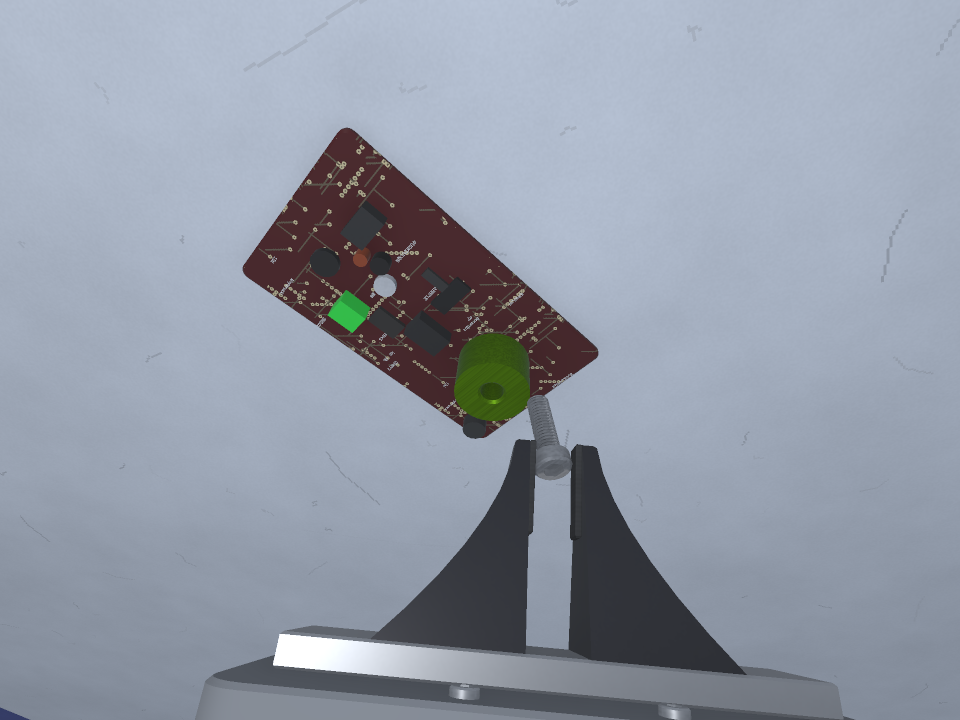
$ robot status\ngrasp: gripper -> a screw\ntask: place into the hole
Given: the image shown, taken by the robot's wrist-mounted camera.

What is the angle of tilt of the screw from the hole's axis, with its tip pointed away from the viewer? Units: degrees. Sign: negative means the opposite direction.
-5
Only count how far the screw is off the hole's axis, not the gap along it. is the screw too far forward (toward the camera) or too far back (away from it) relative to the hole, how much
too far back, 1.1 mm
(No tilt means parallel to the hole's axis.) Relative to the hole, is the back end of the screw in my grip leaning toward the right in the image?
Yes
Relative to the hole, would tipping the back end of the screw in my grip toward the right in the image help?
No
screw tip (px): (537, 402)
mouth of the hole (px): (491, 393)
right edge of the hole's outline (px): (503, 393)
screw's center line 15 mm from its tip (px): (547, 445)
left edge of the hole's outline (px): (480, 393)
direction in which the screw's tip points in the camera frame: [-0.09, -0.66, 0.74]
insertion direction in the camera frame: [0.06, -0.60, 0.80]
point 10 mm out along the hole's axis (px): (490, 418)
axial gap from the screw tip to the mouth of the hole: 0.22 cm
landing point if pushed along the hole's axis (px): (537, 396)
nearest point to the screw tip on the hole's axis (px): (491, 398)
